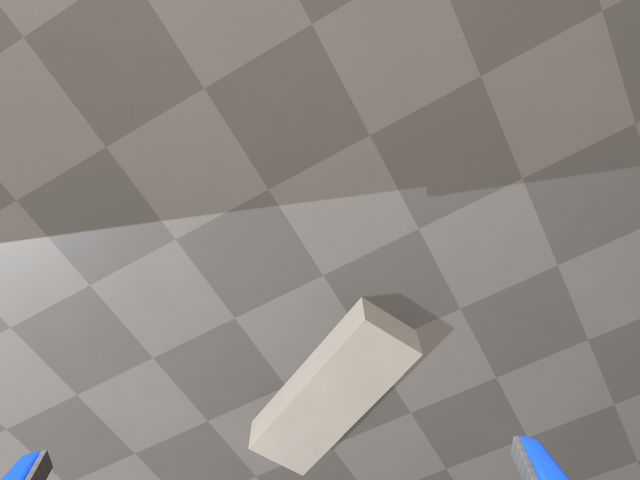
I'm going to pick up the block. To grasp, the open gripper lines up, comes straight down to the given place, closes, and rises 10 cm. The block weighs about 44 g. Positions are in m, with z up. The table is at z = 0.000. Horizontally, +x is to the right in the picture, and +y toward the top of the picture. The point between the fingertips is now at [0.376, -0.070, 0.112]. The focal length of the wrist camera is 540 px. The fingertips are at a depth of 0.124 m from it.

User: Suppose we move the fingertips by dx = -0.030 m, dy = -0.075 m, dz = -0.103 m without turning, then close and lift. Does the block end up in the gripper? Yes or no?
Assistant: No
